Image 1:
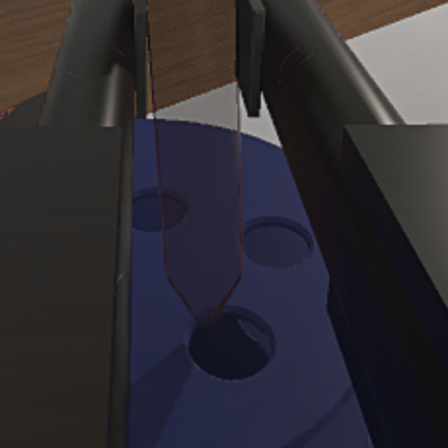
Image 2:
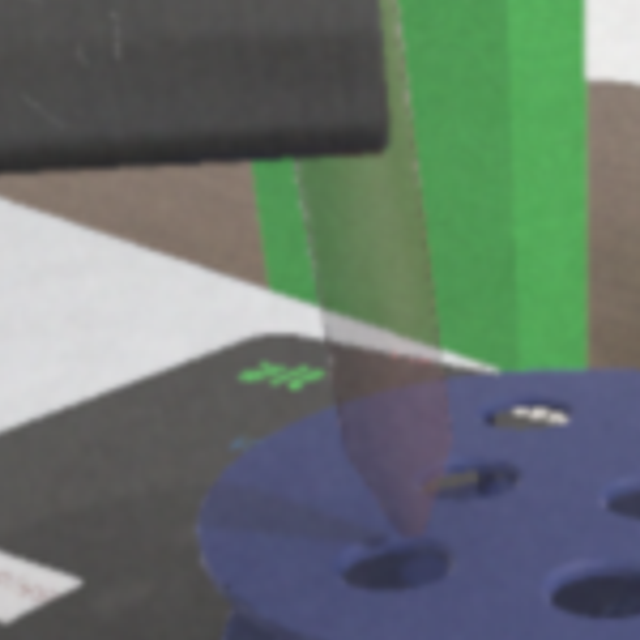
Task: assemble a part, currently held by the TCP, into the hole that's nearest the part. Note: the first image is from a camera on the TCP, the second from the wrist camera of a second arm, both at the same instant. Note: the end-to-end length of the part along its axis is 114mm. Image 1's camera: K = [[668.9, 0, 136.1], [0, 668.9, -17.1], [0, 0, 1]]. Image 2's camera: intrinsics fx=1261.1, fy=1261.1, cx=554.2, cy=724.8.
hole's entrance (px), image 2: (394, 561)
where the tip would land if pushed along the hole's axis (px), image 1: (206, 329)
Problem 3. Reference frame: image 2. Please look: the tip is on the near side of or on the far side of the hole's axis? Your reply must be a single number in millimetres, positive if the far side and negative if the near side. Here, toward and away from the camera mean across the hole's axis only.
5.4
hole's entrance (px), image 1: (229, 340)
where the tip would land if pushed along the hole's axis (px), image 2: (413, 547)
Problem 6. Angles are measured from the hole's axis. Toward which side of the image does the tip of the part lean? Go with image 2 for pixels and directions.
Right
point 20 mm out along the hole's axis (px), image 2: (384, 456)
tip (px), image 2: (411, 531)
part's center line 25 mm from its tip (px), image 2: (391, 398)
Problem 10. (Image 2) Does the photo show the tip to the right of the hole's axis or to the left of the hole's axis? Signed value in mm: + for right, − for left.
3.6
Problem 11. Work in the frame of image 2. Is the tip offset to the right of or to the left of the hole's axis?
right
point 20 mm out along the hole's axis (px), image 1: (227, 274)
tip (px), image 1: (206, 319)
